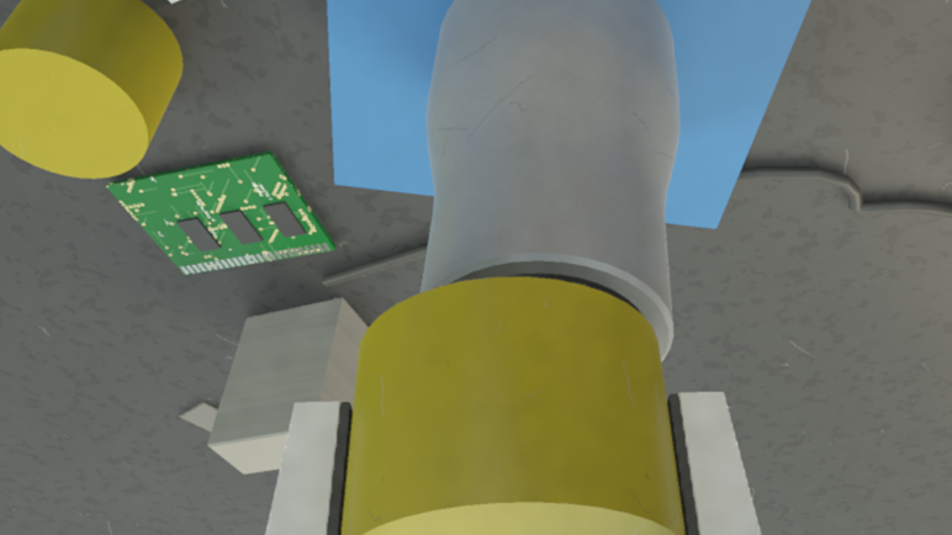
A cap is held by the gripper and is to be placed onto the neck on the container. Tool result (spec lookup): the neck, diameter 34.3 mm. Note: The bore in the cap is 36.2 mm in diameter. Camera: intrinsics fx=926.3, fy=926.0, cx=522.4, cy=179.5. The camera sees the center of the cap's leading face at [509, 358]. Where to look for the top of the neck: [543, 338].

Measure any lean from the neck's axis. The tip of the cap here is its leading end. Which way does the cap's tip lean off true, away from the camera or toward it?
Toward

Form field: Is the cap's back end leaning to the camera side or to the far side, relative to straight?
The back end leans 4° to the far side.

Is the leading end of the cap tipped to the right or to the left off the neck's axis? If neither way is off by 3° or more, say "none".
left

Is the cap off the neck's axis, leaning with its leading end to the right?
no

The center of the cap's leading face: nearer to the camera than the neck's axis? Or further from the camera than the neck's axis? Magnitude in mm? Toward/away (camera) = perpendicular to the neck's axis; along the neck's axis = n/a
0.0 mm
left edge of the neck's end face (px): [421, 331]
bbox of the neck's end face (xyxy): [421, 261, 667, 403]
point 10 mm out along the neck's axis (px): [541, 405]
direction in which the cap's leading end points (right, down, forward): [-0.03, -0.77, 0.64]
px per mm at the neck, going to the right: 7.5
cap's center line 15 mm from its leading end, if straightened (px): [502, 465]
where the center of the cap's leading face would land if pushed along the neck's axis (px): [510, 336]
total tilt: 6°
